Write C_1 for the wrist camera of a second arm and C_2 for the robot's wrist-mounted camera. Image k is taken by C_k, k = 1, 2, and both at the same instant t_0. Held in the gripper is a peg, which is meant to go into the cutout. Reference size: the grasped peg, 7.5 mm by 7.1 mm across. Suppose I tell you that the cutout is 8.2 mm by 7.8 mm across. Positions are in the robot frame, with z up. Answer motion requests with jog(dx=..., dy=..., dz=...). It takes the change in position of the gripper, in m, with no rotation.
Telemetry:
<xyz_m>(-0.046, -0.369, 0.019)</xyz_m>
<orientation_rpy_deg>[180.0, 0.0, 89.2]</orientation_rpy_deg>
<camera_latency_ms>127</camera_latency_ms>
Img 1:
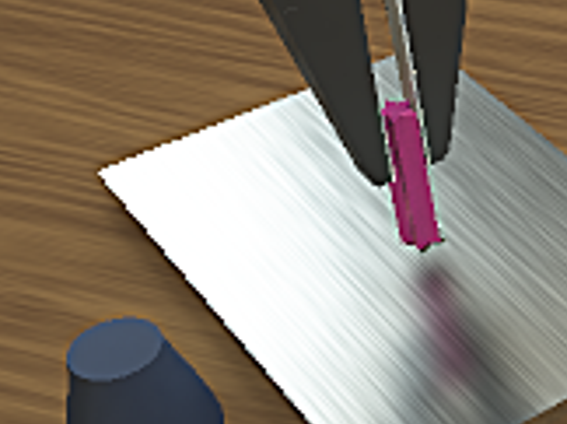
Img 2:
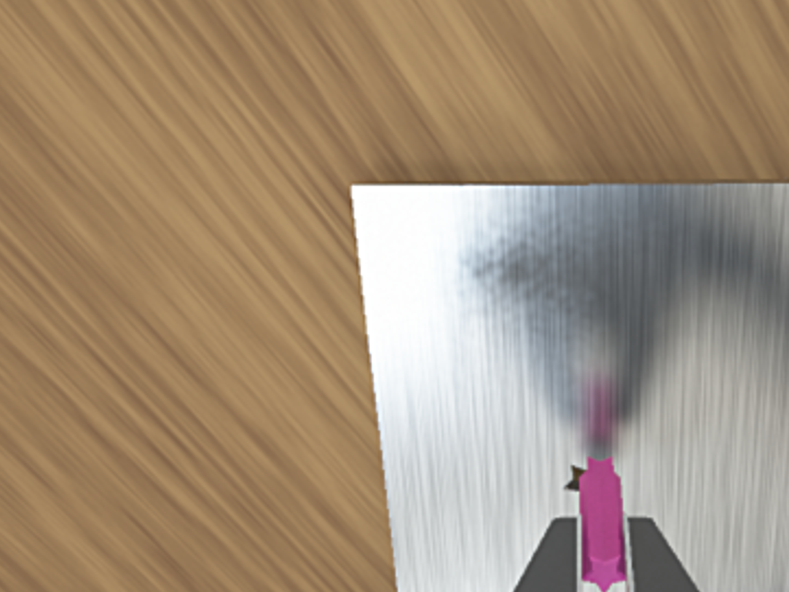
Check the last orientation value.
[180.0, 0.0, 89.2]
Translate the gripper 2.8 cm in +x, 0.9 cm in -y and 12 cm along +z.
jog(dx=0.028, dy=-0.009, dz=0.120)
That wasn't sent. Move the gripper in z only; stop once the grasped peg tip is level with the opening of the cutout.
jog(dx=0.000, dy=0.000, dz=-0.004)
